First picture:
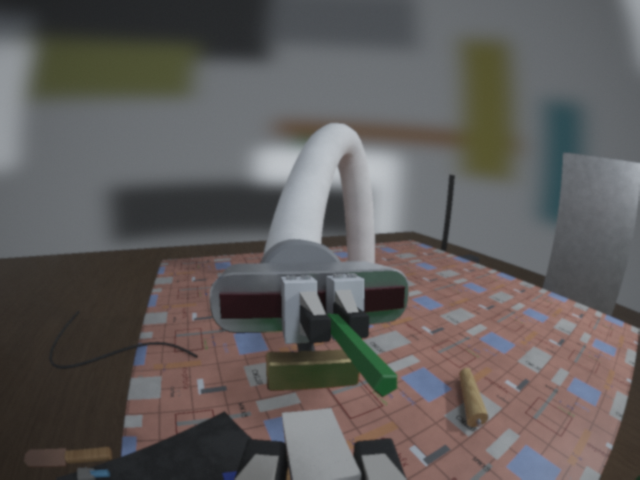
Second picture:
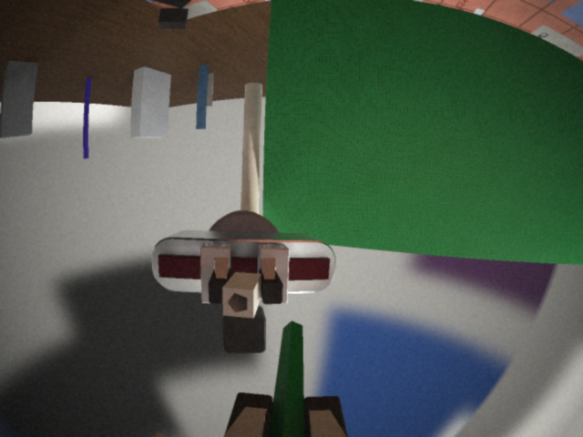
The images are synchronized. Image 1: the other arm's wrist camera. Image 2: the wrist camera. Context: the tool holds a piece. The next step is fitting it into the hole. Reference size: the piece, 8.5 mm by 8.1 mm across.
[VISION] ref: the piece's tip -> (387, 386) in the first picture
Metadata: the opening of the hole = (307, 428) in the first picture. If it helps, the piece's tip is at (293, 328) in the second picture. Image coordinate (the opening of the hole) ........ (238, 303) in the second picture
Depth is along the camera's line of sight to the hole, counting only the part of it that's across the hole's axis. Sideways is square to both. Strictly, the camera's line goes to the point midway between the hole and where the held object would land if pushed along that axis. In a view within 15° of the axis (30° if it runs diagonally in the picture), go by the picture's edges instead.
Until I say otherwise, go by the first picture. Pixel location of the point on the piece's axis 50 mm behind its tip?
(338, 329)
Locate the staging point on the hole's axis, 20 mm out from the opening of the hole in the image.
(298, 392)
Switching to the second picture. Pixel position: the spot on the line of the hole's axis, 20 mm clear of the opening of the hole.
(227, 323)
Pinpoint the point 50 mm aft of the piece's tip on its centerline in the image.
(288, 415)
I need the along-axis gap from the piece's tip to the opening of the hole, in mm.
1.2 mm
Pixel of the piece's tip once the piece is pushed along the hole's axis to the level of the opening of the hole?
(293, 327)
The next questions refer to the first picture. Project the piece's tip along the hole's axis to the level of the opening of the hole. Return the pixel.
(389, 388)
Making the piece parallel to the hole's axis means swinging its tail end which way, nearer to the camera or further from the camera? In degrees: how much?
further, 2°
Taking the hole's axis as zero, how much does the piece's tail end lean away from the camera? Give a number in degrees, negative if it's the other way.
-2
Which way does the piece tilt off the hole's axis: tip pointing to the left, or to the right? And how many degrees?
right, 1°
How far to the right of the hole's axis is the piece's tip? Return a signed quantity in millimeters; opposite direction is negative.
+26.1
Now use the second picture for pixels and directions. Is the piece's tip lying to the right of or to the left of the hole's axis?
right
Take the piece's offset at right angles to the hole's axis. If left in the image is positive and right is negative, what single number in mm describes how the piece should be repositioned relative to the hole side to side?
+25.5 mm
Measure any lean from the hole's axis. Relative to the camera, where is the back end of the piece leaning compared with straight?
Away from the camera
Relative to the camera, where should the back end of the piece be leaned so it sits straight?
Toward the camera
